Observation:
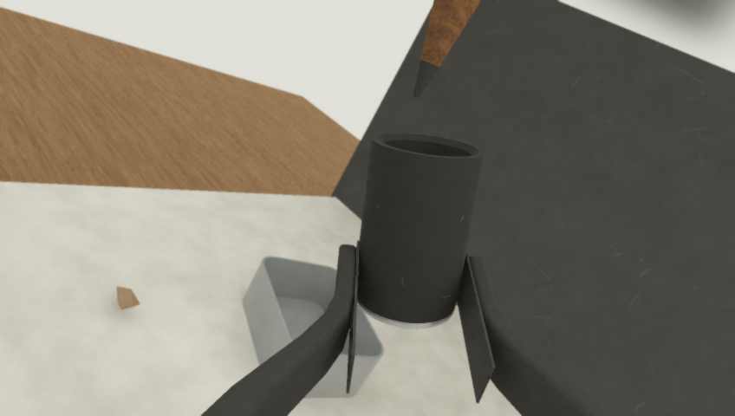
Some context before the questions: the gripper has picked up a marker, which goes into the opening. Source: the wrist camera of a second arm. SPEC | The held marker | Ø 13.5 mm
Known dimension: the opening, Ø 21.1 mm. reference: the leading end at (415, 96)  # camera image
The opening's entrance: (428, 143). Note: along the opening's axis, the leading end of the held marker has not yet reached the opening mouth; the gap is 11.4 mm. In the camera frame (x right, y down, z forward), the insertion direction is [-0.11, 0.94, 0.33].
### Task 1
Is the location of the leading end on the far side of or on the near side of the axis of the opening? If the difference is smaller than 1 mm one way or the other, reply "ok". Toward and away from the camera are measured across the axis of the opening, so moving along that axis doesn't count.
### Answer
Near side

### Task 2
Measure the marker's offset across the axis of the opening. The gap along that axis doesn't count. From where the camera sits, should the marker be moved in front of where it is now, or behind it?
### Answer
behind

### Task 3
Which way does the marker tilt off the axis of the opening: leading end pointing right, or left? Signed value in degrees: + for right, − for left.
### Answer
-15

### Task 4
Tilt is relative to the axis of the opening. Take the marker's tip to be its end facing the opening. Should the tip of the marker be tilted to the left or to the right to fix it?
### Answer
The tip should be tilted to the right.

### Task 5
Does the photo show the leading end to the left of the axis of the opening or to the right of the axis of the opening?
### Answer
Left

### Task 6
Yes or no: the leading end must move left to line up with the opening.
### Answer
No

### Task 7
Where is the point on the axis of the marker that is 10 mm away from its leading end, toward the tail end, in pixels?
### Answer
(435, 49)

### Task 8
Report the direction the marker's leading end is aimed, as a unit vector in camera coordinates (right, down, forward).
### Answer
[-0.36, 0.88, 0.33]

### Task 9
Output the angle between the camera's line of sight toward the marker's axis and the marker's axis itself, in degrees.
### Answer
86

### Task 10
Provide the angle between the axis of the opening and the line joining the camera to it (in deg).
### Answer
80

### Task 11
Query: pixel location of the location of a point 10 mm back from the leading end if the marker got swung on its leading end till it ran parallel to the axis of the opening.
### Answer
(423, 45)

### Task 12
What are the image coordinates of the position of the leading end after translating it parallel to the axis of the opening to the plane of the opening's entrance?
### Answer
(408, 150)
